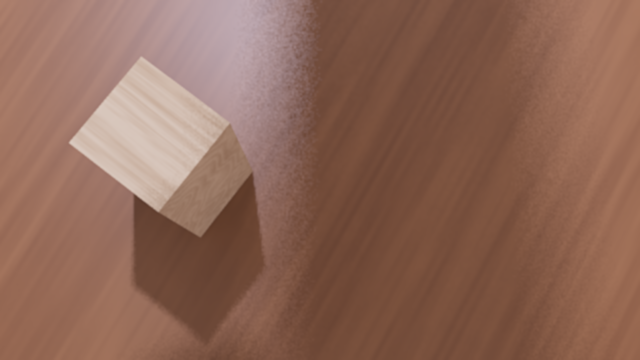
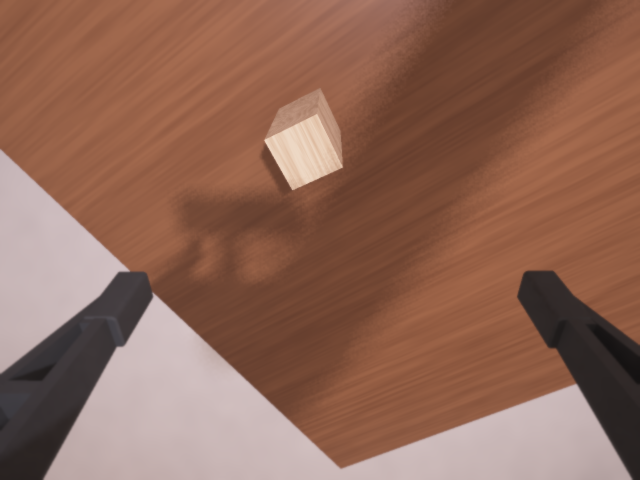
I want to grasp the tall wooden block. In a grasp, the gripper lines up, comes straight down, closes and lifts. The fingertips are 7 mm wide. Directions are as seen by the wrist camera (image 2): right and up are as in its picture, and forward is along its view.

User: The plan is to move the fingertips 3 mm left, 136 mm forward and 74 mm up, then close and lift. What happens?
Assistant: It's held firmly, and lifts cleanly.
